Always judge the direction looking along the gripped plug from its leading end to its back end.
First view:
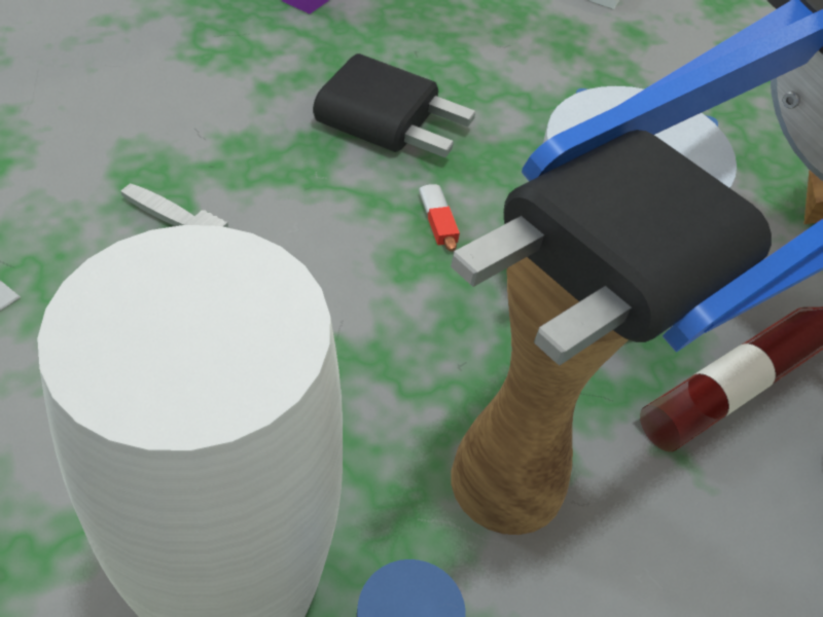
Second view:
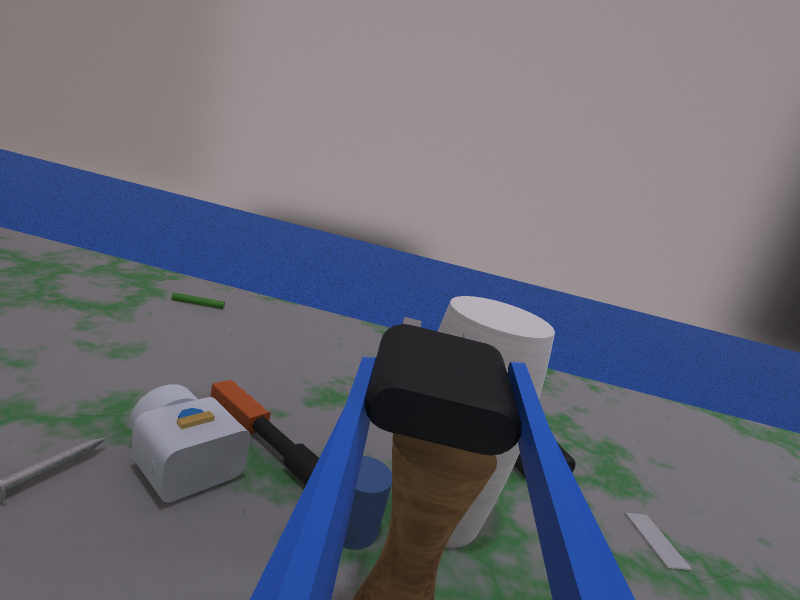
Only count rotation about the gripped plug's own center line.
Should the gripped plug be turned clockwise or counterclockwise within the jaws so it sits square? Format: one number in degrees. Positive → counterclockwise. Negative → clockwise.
-13
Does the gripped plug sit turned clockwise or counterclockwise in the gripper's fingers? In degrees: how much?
Counterclockwise, 13°
